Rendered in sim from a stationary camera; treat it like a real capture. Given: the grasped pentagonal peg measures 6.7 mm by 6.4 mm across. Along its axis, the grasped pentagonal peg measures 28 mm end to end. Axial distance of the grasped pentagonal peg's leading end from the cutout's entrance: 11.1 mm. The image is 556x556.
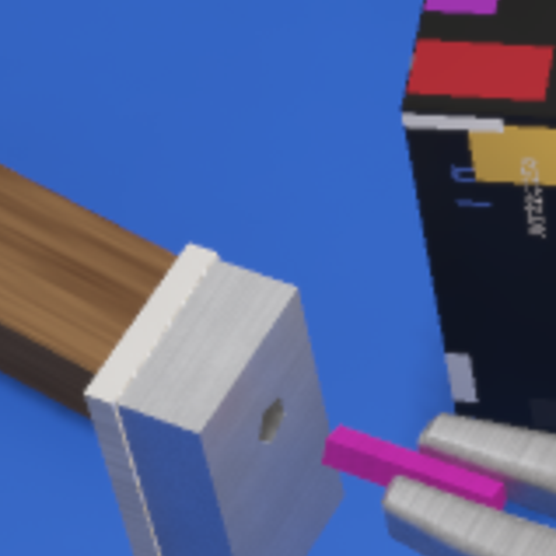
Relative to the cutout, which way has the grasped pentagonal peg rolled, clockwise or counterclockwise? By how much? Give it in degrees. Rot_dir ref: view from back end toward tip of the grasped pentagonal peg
Can't tell exactly from this view: somewhere between 23° clockwise and 15° counterclockwise. A closer look or another angle would help.
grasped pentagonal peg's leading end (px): (332, 446)
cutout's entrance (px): (271, 420)
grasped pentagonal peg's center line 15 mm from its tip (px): (420, 478)
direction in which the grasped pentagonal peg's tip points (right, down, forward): [-0.91, -0.34, 0.23]
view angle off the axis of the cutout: 66°
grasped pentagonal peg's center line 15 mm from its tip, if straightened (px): (420, 478)
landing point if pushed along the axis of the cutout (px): (268, 424)
